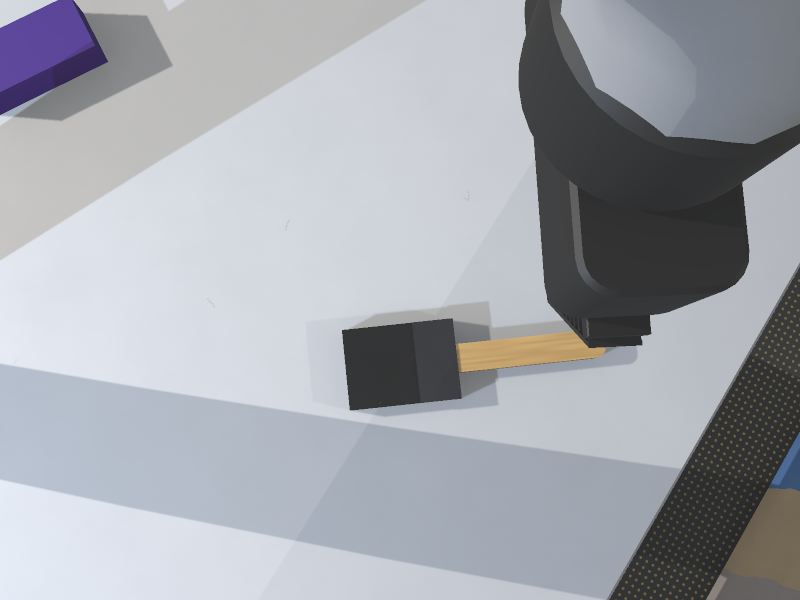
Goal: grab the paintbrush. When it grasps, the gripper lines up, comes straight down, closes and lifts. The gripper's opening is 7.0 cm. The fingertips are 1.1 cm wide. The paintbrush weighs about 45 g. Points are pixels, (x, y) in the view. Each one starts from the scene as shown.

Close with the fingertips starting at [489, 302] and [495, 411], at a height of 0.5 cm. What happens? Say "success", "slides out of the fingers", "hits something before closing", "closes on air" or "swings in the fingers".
success

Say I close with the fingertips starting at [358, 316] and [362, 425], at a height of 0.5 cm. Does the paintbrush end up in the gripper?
Yes.

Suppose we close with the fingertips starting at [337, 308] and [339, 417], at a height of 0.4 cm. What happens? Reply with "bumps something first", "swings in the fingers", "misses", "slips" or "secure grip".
slips
